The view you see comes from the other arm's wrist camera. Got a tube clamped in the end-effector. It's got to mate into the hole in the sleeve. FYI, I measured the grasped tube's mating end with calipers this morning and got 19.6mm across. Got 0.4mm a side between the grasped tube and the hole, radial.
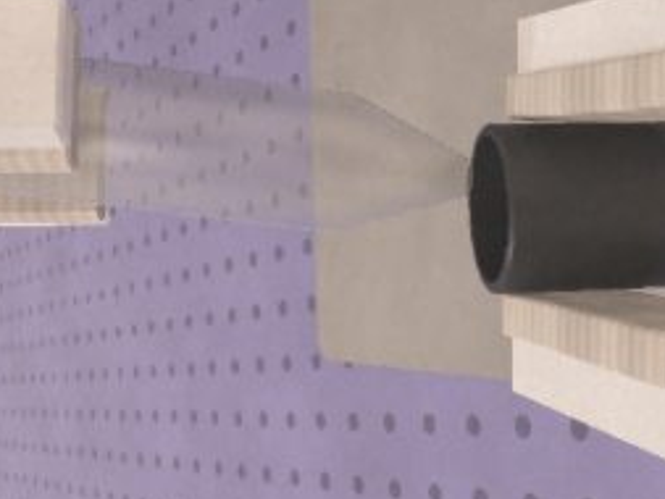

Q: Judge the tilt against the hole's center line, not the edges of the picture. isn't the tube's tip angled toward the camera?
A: yes
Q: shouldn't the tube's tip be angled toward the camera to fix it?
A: no
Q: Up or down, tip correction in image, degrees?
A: Up 9°
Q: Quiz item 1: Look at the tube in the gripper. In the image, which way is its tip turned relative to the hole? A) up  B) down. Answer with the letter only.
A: B
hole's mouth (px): [487, 208]
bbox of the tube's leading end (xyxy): [465, 160, 473, 195]
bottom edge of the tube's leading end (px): [467, 195]
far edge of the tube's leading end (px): [466, 178]
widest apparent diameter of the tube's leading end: 35 px
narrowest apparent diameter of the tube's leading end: 6 px
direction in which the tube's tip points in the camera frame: [0.99, 0.12, 0.06]
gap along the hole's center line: 2.0 mm
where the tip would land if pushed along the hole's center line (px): [483, 177]
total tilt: 9°
